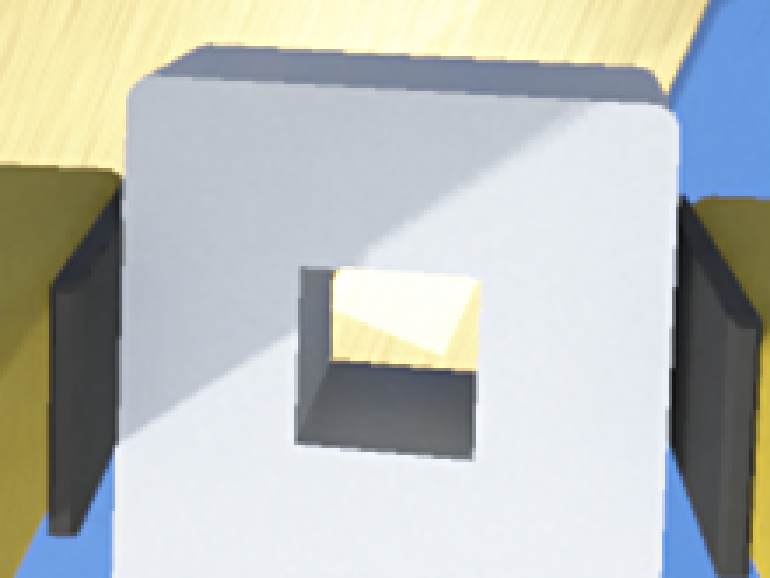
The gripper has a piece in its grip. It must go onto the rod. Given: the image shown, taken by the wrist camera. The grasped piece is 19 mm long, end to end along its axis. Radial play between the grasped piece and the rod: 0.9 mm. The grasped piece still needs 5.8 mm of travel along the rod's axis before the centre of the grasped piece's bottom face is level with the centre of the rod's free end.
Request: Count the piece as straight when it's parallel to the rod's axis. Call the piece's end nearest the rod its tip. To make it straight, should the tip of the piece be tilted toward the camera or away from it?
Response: The tip should be tilted 4.2° toward the camera.
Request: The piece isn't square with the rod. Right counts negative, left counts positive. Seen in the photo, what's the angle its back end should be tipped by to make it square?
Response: -4.4°
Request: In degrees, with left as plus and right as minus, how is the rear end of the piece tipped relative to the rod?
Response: +4.4°
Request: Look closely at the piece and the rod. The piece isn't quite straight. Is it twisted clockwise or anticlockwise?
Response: anticlockwise
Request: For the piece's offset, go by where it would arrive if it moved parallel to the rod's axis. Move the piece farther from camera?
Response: Yes
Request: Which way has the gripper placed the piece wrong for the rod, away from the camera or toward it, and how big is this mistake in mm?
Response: Toward the camera, 1 mm.
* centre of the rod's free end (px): (408, 273)
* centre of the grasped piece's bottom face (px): (411, 287)
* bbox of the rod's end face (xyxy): [324, 191, 493, 355]
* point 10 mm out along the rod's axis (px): (406, 317)
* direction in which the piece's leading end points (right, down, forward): [0.16, -0.04, 0.99]
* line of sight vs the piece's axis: 16.0 degrees
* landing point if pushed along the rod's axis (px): (412, 263)
